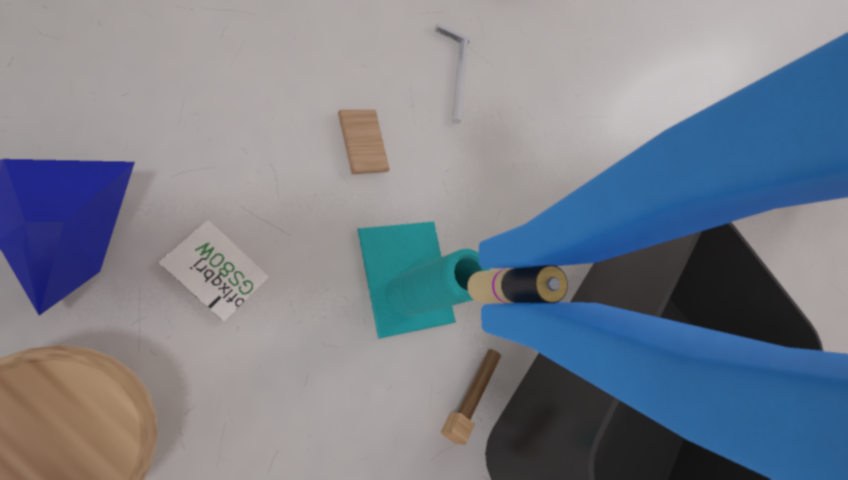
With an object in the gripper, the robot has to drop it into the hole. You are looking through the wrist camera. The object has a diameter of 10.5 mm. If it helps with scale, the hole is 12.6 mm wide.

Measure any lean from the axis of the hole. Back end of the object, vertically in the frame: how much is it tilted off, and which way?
6°, down

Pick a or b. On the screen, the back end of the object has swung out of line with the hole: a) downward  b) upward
a

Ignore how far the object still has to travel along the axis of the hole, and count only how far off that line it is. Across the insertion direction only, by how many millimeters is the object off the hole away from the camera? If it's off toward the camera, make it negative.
-4.4 mm

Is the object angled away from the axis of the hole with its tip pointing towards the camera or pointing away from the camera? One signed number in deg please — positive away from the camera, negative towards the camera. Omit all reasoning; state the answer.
11

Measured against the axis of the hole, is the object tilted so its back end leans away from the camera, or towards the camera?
towards

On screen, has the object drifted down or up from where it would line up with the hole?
Down

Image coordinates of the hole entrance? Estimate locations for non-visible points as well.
x=470, y=273

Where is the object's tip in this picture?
x=481, y=286

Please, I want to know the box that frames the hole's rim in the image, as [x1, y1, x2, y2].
[455, 256, 484, 290]

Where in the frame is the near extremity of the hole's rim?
x=456, y=277

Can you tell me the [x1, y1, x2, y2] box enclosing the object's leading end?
[467, 272, 494, 301]

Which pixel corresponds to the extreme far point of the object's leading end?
x=493, y=283

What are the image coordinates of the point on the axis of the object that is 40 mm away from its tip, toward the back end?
x=543, y=284

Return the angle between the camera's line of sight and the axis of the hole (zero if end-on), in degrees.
35°

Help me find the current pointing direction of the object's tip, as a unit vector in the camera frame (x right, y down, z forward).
[-0.33, 0.10, 0.94]

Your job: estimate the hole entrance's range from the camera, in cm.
20.0 cm

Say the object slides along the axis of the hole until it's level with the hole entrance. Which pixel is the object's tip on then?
x=465, y=291

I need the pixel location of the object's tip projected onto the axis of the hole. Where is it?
x=486, y=268

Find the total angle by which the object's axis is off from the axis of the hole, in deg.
13°
